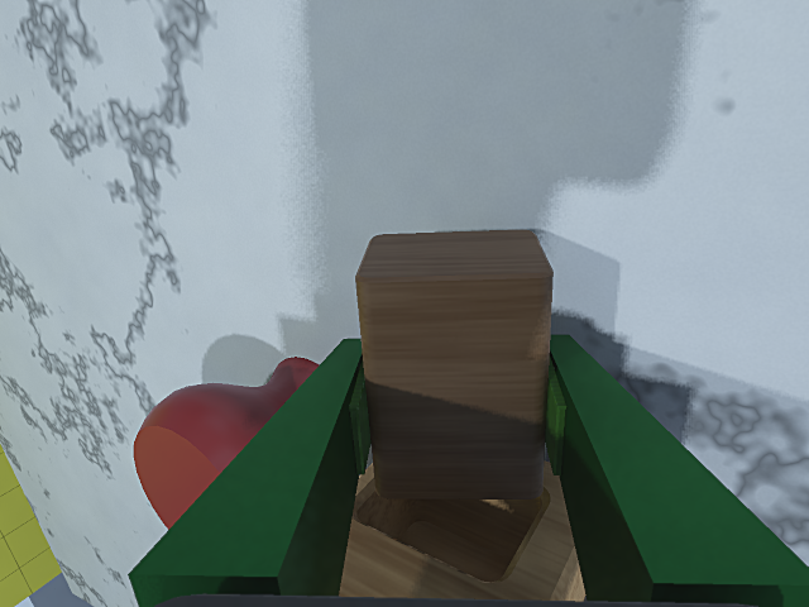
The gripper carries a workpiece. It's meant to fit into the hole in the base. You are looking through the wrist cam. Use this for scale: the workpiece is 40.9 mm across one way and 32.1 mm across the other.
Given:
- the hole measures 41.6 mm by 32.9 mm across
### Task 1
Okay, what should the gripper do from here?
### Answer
Roll the workpiece 29° clockwise, as seen from its rear end. Shift the workpiece 1.8 mm to the left and 5.0 mm nearer to the camera. Then push it straight in.
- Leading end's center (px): [457, 458]
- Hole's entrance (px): [450, 501]
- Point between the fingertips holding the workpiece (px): [455, 364]
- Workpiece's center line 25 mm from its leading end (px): [455, 376]
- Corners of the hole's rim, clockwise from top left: [415, 442], [547, 492], [496, 581], [350, 511]
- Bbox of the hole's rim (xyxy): [350, 442, 547, 581]
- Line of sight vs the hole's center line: 46°
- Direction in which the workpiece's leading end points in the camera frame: [0.06, 0.92, 0.40]
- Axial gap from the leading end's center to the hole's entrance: 10.4 mm
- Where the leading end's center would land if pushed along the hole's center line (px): [456, 488]
